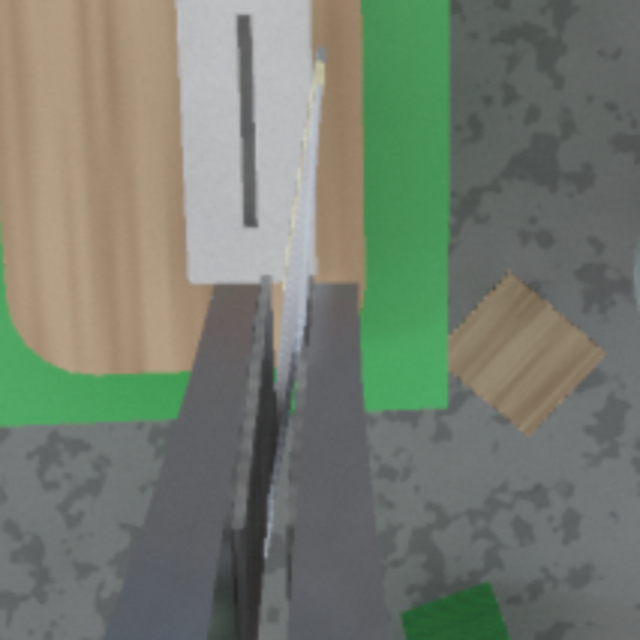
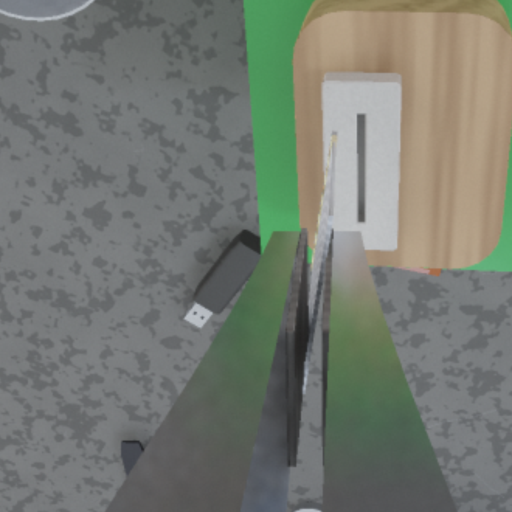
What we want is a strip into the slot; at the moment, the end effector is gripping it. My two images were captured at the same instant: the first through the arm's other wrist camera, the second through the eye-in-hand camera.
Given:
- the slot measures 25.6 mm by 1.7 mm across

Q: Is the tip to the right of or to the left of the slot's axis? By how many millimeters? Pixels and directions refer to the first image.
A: right, 6.3 mm
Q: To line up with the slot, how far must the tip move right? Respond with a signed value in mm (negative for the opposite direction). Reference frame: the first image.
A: -6.3
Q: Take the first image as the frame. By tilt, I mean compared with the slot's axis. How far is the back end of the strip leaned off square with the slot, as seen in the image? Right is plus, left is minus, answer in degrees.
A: -5°
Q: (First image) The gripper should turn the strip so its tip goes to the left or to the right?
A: So the tip goes to the left.
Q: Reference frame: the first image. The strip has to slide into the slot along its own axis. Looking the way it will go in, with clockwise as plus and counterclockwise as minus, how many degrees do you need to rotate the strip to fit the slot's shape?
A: -9°
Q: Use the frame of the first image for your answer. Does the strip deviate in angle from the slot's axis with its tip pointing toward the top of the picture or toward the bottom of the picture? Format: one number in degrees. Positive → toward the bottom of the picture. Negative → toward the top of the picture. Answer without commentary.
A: -15
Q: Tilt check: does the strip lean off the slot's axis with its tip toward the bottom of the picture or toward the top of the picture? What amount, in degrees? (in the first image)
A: up, 15 degrees
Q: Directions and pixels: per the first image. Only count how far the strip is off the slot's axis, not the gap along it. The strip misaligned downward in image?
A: Yes
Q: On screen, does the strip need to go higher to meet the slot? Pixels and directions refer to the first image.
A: Yes
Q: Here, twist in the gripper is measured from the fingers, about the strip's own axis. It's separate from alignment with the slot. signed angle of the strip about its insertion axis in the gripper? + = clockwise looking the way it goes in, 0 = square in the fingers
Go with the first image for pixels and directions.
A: +9°
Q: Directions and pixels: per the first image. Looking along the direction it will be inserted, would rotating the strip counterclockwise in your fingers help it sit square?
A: Yes
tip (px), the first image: [305, 149]
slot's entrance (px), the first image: [247, 123]
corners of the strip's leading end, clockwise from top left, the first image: [316, 47], [326, 48], [295, 245], [286, 244]
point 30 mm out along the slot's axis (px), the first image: [251, 174]
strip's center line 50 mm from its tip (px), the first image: [284, 408]
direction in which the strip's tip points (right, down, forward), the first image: [0.00, -0.50, 0.86]
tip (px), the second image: [324, 193]
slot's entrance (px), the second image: [361, 171]
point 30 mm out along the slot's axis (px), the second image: [349, 255]
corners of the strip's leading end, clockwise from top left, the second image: [332, 131], [337, 131], [317, 253], [312, 253]
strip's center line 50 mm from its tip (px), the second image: [317, 293]
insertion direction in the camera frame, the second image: [0.09, -0.49, 0.87]
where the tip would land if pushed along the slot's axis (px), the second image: [330, 165]
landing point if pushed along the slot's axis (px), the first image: [301, 132]
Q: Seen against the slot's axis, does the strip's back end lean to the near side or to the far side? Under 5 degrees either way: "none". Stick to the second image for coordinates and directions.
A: near side
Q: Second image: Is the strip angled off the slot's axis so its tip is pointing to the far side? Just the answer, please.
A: yes
